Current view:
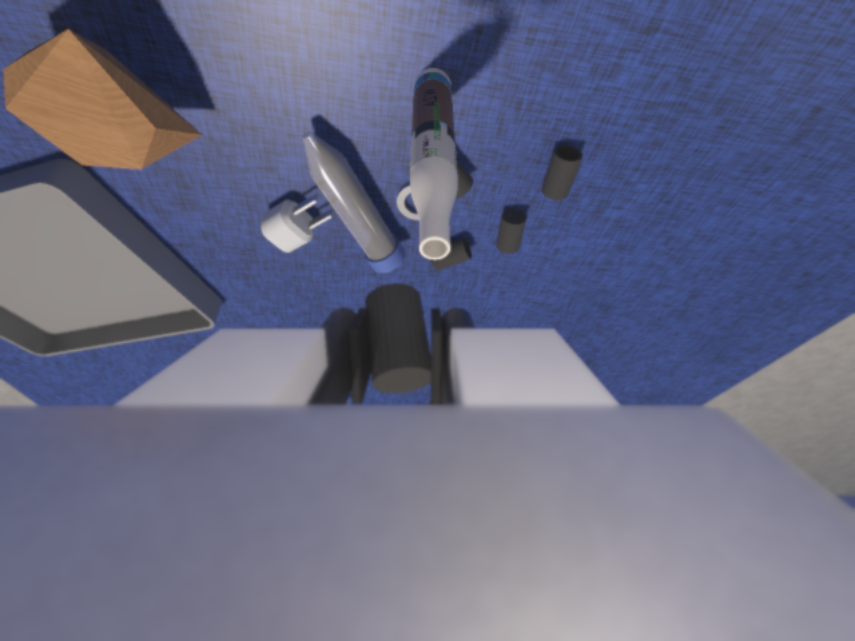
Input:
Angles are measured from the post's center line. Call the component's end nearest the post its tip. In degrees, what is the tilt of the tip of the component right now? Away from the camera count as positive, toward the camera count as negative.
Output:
-3.9°

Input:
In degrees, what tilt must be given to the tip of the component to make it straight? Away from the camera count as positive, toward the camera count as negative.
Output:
+3.9°

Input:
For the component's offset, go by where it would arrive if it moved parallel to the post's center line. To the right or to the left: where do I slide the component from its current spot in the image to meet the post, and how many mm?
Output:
To the right, 12.2 mm

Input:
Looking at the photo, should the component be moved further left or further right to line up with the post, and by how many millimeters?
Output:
Further right, 12.2 mm

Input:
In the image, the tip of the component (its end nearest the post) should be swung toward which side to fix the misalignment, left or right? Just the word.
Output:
right

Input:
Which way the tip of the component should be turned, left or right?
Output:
It should be turned to the right.

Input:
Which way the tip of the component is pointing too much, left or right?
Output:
It points too much to the left.

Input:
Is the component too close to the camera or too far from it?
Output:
Too close
